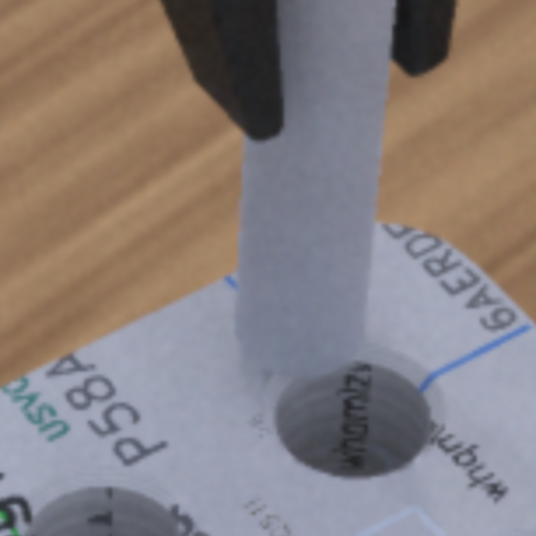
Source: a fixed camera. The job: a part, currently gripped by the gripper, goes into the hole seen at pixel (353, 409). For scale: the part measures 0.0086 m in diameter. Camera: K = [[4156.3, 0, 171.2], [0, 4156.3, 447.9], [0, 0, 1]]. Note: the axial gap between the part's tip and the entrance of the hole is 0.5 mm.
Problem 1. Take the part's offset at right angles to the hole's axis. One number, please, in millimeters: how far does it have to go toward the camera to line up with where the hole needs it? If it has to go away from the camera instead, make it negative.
+6.0 mm
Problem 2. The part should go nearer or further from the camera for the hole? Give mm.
Nearer, 6.0 mm.
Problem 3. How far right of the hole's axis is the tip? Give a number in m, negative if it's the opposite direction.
-0.0038
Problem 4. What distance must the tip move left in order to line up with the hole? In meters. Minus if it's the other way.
-0.0038
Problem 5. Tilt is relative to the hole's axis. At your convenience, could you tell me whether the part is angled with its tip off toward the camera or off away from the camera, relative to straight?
Away
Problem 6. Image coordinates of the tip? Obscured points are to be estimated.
(298, 334)
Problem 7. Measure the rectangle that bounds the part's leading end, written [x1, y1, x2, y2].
[248, 295, 349, 375]
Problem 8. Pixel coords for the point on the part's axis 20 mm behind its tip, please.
(313, 136)
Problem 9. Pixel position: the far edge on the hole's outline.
(356, 352)
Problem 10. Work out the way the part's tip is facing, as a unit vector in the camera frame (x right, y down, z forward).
[-0.02, 0.59, 0.81]
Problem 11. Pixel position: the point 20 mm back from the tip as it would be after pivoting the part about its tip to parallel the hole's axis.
(309, 113)
